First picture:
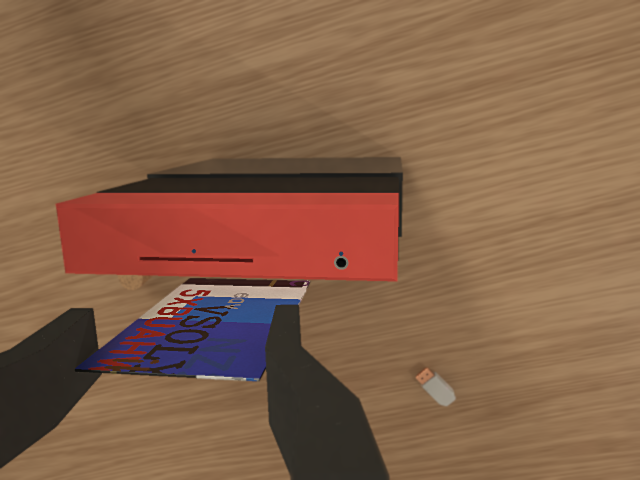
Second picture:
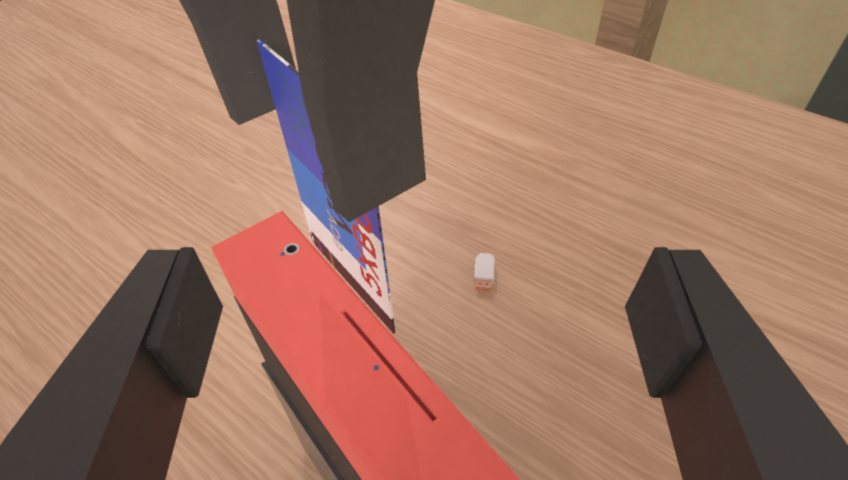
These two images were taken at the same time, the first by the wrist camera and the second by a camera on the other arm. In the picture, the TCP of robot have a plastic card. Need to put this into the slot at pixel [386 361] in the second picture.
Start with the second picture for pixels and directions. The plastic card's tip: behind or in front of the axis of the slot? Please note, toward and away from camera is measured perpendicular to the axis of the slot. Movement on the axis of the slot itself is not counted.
Behind
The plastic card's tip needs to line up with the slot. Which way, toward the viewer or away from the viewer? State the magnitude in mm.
28 mm toward
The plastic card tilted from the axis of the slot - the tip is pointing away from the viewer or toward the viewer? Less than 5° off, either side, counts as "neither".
neither
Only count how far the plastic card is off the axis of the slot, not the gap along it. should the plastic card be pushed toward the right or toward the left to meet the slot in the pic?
toward the right
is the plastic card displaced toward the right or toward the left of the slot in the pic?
toward the left
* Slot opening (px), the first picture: (194, 259)
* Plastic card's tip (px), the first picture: (249, 280)
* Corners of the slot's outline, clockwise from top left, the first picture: (140, 257), (250, 259), (250, 262), (140, 260)
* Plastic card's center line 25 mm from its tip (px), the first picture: (231, 299)
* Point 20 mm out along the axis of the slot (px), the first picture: (177, 272)
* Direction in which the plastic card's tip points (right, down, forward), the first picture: [0.14, -0.23, 0.96]
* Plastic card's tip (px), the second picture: (351, 285)
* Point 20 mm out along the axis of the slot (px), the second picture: (380, 330)
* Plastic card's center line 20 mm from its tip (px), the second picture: (343, 249)
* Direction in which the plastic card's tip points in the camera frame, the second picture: [0.03, 0.66, 0.75]
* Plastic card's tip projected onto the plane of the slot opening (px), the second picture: (354, 301)
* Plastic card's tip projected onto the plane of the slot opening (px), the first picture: (255, 273)
